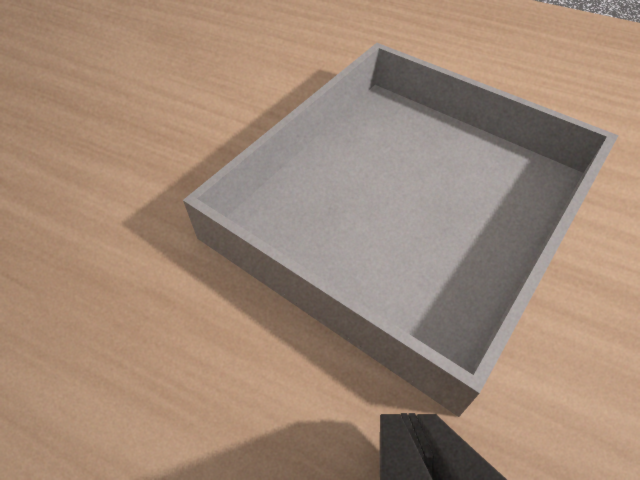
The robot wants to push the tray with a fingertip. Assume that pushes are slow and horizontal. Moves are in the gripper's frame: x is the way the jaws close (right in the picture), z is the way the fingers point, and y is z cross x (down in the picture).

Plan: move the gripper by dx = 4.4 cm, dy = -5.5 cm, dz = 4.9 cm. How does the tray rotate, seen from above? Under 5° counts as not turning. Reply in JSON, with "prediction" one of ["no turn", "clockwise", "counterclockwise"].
{"prediction": "counterclockwise"}
